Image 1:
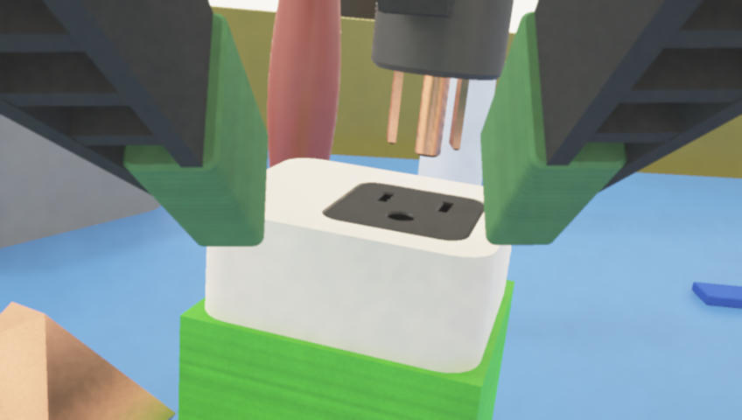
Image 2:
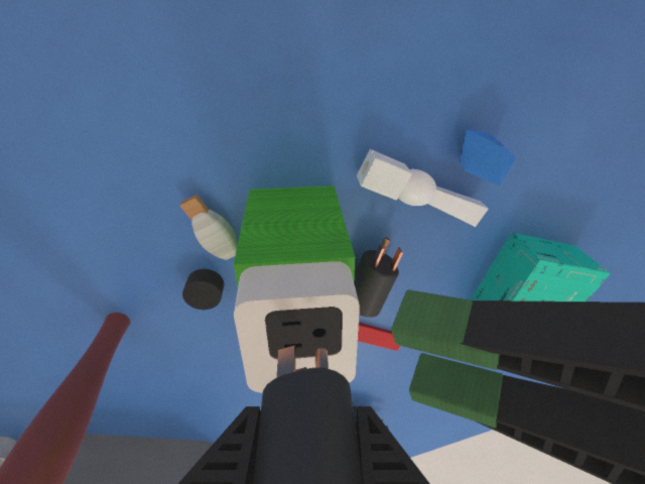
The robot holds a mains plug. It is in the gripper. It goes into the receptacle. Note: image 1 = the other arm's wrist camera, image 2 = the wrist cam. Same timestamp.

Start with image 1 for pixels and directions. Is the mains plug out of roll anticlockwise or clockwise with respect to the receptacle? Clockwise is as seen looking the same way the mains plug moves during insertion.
anticlockwise

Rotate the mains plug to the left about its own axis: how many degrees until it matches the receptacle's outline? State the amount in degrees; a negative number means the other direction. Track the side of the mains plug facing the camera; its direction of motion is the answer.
18

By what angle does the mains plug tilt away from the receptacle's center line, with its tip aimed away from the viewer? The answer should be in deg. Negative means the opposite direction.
-2
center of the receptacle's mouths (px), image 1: [408, 208]
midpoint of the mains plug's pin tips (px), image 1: [424, 149]
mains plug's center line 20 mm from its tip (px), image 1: [438, 43]
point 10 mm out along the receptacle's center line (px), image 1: [414, 159]
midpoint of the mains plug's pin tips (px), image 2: [306, 355]
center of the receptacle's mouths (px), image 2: [305, 334]
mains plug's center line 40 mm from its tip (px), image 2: [307, 470]
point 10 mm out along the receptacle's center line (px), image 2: [306, 354]
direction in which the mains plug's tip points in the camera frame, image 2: [-0.06, -0.53, 0.84]
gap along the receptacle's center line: 12 mm
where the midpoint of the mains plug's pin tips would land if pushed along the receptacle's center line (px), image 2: [304, 331]
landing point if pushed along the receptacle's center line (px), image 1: [417, 209]
